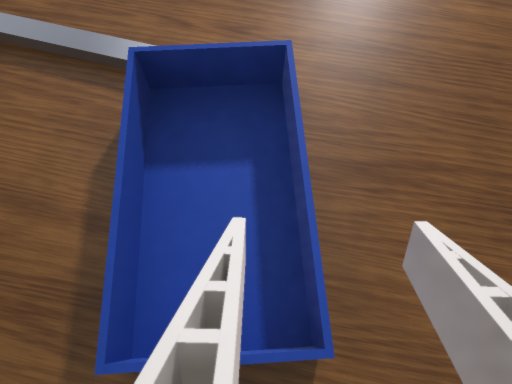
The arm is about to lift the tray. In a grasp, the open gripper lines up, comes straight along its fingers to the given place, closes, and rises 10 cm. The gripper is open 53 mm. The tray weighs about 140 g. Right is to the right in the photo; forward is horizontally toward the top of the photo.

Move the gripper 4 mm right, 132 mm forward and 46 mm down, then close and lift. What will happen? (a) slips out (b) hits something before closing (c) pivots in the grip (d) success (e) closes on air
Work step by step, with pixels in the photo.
Open fingertips: [255, 44] and [344, 46]
Their height above the table: 59 mm
Way in: clear.
Between the pads: nothing. They close 16 mm to the side of it.
Answer: e

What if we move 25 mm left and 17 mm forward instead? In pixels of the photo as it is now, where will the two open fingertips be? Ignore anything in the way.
[172, 192] and [325, 195]

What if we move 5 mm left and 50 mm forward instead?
[233, 113] and [372, 116]
